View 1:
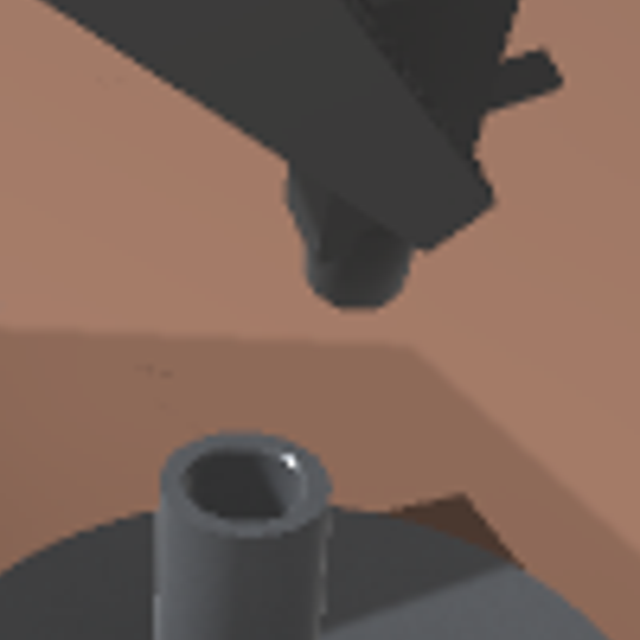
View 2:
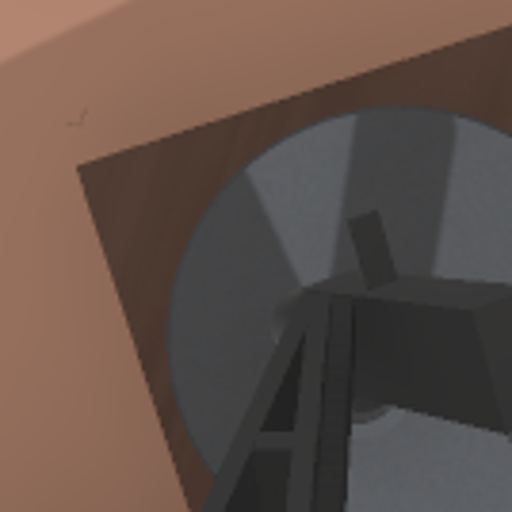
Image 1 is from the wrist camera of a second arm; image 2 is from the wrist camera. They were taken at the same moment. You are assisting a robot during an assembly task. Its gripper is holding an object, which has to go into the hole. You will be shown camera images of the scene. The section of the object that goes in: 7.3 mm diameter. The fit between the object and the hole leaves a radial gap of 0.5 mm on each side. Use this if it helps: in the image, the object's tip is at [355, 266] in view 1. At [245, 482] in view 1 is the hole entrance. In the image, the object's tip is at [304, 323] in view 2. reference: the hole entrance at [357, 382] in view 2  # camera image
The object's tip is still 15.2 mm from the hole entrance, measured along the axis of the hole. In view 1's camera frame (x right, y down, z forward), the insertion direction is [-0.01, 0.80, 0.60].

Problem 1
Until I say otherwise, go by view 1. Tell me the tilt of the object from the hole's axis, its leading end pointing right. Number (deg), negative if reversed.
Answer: -4

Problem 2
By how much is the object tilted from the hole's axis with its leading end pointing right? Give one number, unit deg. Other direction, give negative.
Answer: -4

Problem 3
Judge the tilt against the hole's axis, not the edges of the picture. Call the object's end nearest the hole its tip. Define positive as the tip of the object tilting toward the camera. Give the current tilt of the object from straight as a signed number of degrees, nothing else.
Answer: -29

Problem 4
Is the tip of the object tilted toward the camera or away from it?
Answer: away

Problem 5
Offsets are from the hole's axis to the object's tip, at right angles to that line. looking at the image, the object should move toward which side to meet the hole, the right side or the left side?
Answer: the left side

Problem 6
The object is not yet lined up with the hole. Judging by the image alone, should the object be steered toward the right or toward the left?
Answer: Toward the left

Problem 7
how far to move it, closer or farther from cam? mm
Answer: closer, 5.5 mm

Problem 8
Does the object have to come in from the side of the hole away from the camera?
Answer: Yes
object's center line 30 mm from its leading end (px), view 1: [410, 35]
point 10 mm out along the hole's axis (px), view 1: [252, 367]
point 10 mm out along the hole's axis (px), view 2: [352, 393]
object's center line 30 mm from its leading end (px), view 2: [455, 349]
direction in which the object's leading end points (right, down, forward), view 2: [-0.49, -0.04, 0.87]
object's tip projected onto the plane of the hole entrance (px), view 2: [316, 314]
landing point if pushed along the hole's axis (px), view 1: [340, 442]

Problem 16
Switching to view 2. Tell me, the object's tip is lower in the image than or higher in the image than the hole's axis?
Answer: higher
